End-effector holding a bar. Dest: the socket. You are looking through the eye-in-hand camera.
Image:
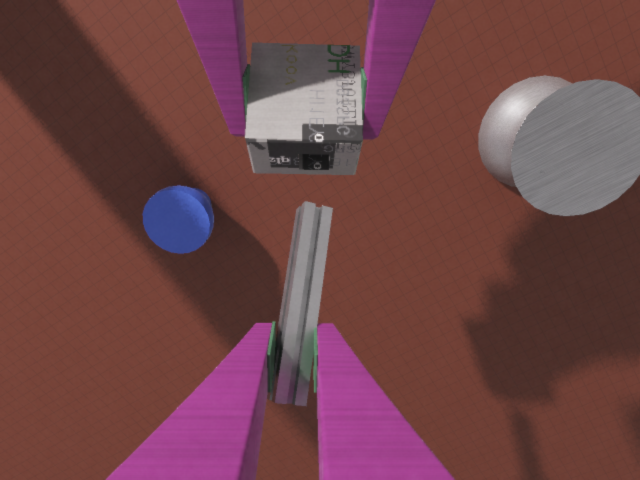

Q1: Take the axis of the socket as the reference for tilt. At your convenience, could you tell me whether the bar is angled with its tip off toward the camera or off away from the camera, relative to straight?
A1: Toward
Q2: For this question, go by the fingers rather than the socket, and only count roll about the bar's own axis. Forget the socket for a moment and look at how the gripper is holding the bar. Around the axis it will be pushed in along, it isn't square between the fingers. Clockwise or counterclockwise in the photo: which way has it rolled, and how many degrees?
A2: clockwise, 19 degrees
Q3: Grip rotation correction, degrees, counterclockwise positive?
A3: +19°
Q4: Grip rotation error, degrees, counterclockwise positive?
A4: -19°
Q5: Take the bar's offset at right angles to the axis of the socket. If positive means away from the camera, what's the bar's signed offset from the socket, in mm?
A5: +11.9 mm
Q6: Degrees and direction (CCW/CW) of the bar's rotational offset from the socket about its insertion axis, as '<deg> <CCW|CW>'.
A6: 19 CW
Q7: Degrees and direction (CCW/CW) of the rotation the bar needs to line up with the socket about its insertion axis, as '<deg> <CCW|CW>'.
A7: 19 CCW
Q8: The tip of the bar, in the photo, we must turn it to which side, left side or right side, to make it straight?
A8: left
